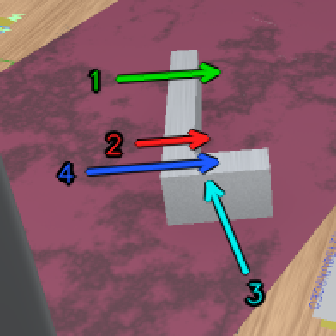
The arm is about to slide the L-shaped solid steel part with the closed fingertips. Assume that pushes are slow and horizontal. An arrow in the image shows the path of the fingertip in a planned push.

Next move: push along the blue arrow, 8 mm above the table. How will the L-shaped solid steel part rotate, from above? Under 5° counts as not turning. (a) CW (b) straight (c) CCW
c
